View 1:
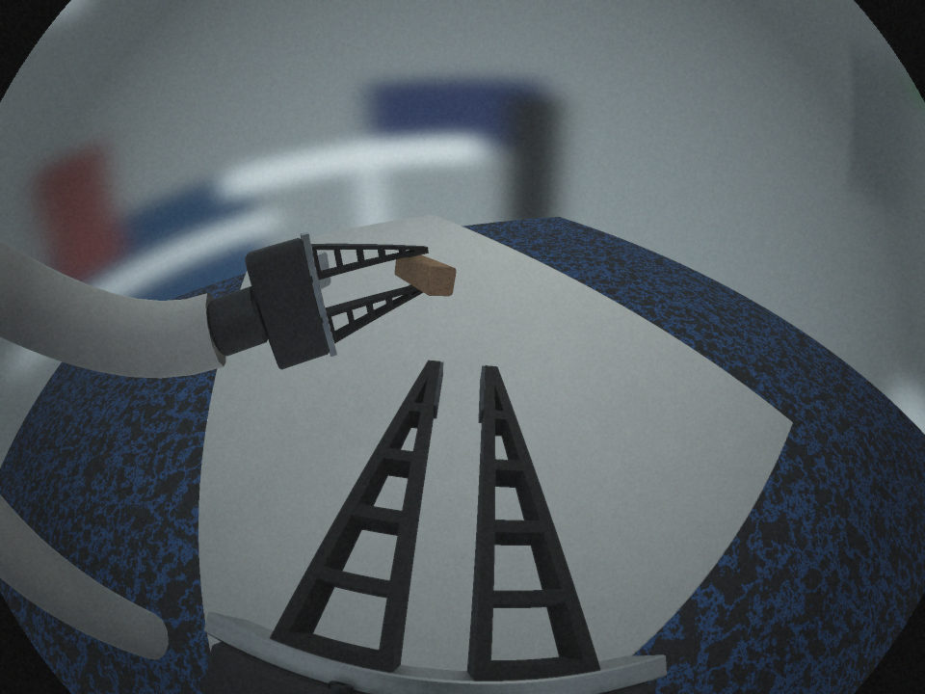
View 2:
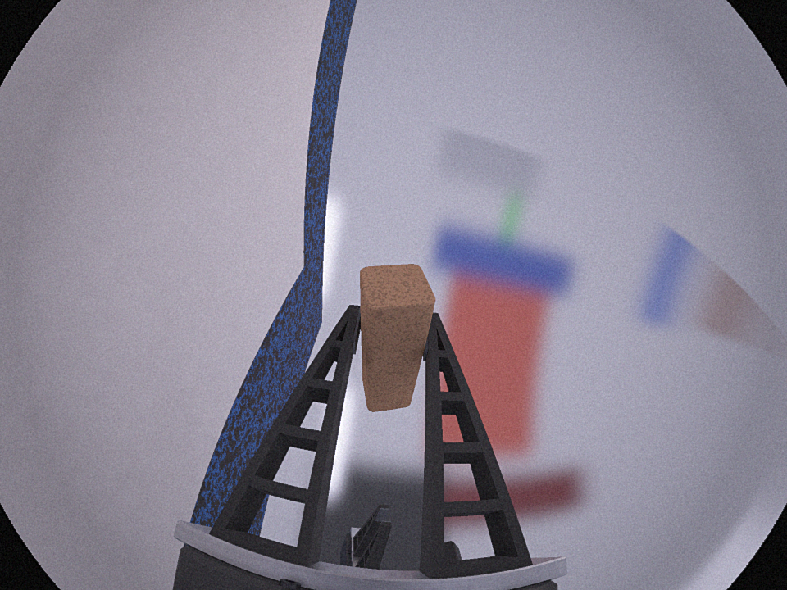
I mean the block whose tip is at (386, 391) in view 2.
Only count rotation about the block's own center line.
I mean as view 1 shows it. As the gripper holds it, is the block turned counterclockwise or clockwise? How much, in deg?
Clockwise, 15.3°
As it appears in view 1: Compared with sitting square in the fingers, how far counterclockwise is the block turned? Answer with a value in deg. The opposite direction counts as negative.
-15.3
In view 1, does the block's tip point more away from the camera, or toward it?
Toward
